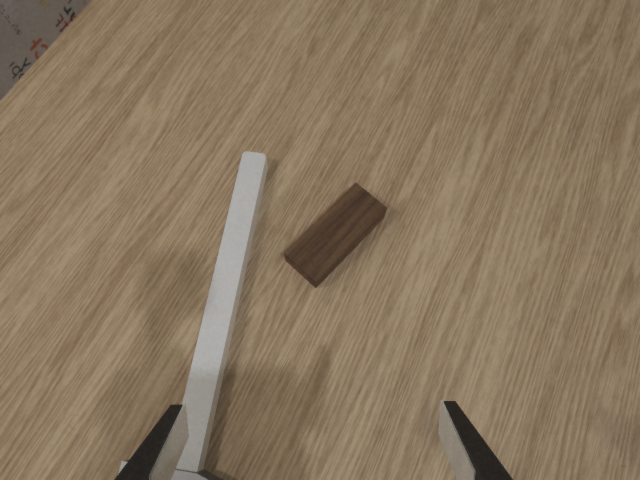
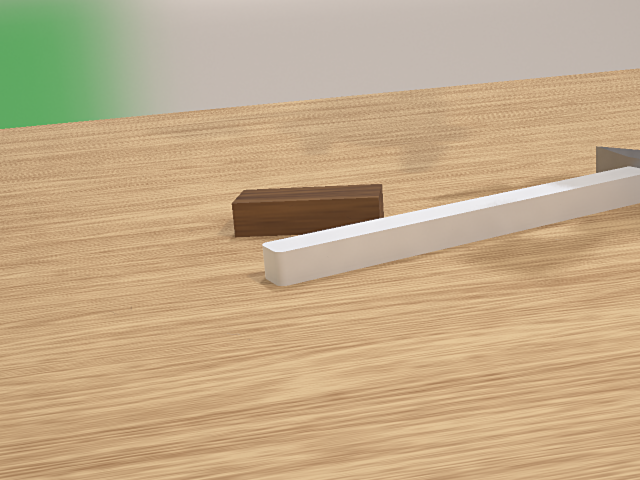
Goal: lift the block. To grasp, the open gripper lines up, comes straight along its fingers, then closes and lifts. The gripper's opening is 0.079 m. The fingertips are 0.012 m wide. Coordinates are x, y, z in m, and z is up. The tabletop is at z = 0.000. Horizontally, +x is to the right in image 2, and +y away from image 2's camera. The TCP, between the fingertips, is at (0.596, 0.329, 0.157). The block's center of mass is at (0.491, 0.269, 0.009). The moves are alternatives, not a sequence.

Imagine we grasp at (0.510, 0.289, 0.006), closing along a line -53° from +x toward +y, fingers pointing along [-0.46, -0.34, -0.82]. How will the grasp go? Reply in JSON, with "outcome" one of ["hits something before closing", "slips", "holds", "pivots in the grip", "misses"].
{"outcome": "slips"}

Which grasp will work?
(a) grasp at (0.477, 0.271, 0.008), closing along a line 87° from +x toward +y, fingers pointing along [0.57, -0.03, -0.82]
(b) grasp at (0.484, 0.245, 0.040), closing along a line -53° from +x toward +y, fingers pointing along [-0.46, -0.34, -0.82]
(a)

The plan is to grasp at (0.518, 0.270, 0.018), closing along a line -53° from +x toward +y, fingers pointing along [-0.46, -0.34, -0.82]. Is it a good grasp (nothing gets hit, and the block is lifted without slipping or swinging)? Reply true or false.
false

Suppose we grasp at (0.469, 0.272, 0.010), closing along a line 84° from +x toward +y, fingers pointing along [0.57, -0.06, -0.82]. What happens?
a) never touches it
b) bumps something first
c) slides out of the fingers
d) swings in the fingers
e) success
e

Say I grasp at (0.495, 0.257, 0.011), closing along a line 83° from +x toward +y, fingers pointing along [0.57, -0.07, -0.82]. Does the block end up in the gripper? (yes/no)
yes
